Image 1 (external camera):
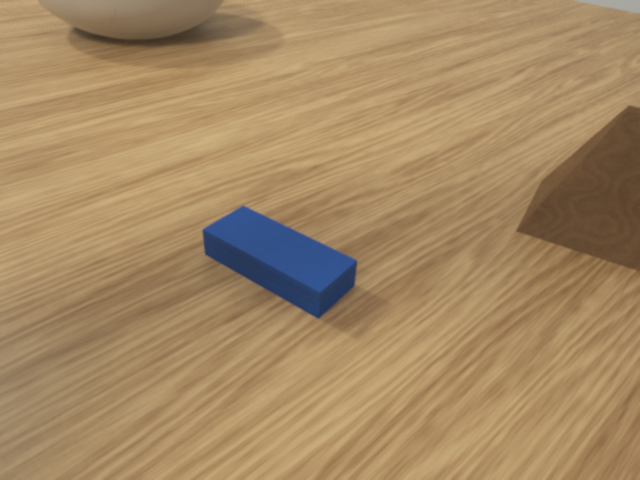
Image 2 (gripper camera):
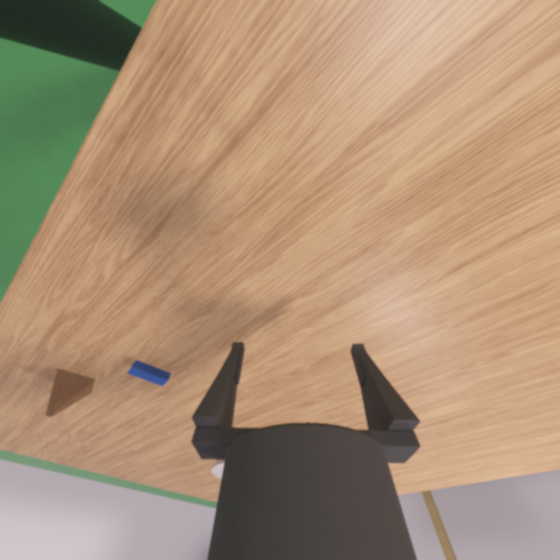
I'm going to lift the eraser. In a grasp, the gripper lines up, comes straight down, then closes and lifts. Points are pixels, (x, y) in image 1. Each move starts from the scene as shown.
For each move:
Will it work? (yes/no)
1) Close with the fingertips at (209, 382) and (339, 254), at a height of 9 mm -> no
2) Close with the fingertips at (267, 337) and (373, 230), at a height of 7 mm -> yes
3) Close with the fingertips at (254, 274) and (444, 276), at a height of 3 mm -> no
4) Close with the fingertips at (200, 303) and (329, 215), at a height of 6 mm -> yes
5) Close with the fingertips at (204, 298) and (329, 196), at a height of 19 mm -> no
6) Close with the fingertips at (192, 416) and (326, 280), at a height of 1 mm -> no
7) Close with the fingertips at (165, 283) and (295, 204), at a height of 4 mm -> yes
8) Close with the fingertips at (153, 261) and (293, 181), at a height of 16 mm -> no
